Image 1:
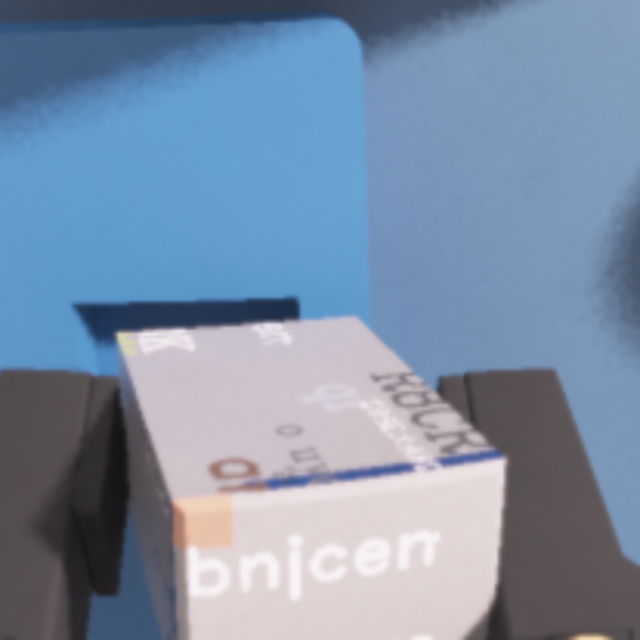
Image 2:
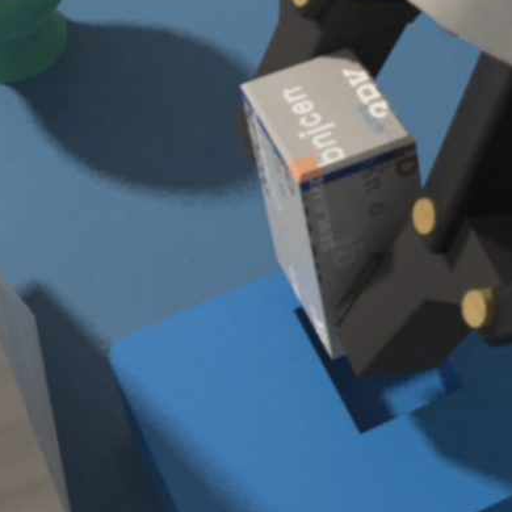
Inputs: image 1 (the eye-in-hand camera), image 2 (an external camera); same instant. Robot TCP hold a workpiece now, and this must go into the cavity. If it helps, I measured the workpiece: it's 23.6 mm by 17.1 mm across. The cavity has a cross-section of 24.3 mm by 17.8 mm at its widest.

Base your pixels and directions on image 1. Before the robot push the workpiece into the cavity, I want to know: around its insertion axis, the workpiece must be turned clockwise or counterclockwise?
Counterclockwise

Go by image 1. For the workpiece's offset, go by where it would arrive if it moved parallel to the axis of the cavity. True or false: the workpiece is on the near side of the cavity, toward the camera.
True

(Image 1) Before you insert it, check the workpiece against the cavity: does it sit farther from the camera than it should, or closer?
Closer

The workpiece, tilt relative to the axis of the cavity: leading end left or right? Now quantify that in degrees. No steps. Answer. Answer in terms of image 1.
left, 14 deg
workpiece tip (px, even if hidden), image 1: [237, 404]
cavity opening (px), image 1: [188, 379]
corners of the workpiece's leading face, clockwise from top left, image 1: [123, 337], [345, 321], [343, 462], [129, 482]
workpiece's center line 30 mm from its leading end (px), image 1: [321, 549]
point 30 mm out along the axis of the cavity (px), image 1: [161, 507]
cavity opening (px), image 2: [377, 347]
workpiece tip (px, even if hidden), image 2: [356, 291]
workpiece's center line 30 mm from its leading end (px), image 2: [331, 143]
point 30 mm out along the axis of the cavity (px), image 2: [373, 242]
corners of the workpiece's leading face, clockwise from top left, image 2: [283, 263], [375, 229], [432, 319], [336, 357]
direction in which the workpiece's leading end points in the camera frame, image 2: [0.09, 0.75, 0.65]
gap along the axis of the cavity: 9.0 mm
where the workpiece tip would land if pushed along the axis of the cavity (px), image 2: [358, 321]
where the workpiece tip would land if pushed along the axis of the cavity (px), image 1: [240, 372]
